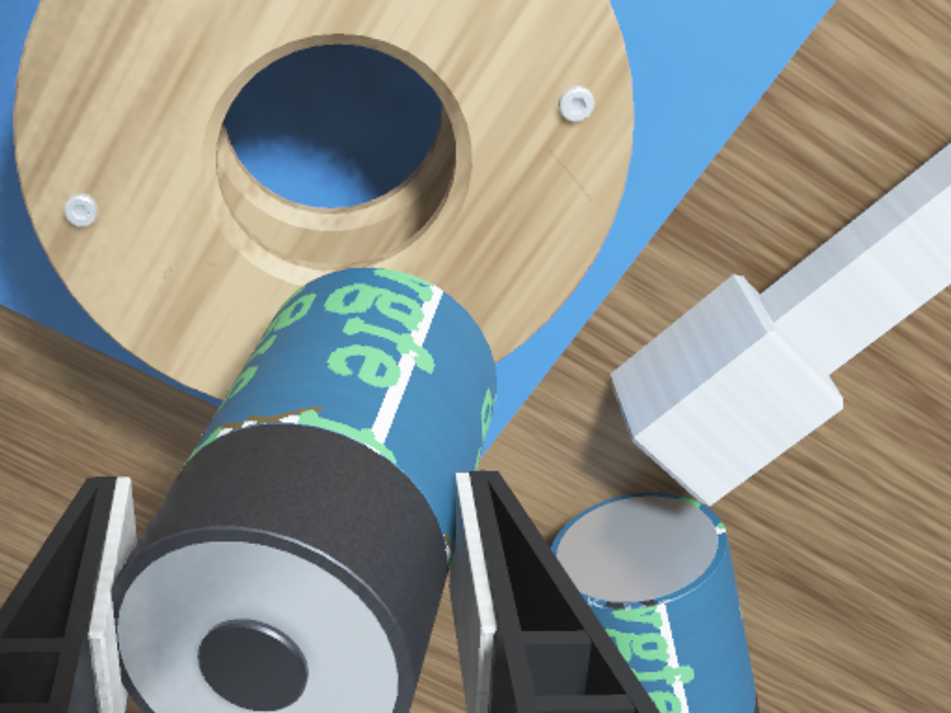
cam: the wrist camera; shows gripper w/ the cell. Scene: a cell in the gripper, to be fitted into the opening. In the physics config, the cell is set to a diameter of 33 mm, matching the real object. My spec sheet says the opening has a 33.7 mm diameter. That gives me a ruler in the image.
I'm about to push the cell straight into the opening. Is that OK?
No. Swing the cell's tail end 15° right and 3° to the far side, pivoting on its leading end. Shift the cell 3.3 mm left and 23.9 mm to the near side. Then guide it straight in.
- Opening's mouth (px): (336, 168)
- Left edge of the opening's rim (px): (216, 179)
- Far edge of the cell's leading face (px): (384, 476)
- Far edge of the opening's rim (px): (346, 276)
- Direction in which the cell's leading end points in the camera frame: [0.26, -0.51, 0.82]
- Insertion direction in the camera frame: [0.00, -0.55, 0.84]
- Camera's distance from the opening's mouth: 19.6 cm
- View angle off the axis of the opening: 23°
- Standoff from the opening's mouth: 16.7 mm
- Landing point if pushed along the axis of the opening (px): (372, 317)
